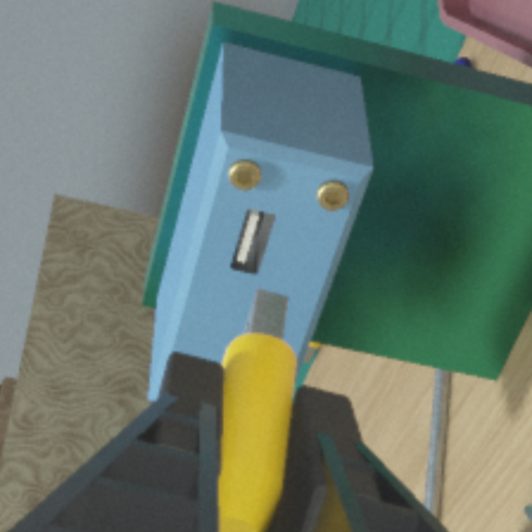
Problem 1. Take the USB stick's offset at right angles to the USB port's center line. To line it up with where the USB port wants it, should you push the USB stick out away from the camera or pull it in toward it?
Push out

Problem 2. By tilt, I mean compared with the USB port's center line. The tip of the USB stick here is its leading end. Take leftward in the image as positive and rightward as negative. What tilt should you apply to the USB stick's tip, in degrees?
5.9°

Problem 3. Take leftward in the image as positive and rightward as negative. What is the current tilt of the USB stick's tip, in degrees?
-5.9°

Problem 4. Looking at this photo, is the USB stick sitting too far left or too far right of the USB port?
It's sitting too far right.

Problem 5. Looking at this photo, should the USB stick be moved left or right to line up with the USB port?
It should be moved left.
